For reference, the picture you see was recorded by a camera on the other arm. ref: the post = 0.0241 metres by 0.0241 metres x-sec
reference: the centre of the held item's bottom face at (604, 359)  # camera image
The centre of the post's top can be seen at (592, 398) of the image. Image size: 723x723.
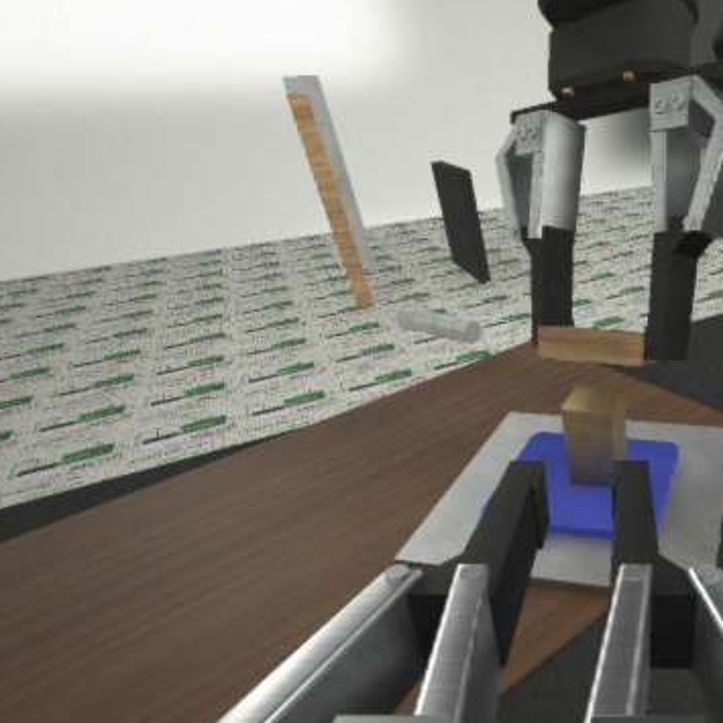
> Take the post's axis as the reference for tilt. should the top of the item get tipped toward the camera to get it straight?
yes

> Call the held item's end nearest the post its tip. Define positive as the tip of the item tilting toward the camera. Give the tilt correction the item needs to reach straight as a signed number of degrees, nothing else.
-19

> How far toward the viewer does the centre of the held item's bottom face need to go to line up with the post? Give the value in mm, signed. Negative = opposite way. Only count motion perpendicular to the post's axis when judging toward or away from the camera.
19.7

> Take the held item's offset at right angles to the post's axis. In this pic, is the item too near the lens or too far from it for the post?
Too far

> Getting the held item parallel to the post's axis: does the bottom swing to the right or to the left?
Right

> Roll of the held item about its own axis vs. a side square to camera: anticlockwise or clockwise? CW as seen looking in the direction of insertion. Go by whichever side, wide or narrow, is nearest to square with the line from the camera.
Clockwise

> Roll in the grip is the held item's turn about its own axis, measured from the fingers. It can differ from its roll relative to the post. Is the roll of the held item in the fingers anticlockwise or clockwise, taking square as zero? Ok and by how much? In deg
Anticlockwise, 25°

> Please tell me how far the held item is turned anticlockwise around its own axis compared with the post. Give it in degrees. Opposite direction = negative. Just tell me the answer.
-2

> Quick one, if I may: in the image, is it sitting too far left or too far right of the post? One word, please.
right
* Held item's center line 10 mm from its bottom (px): (604, 338)
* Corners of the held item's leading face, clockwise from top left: (535, 358), (573, 353), (664, 360), (641, 366)
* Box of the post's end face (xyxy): [560, 385, 623, 412]
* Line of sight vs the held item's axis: 86°
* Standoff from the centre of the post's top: 10.8 mm
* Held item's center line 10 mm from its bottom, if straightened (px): (602, 339)
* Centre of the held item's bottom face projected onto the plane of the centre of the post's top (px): (605, 379)
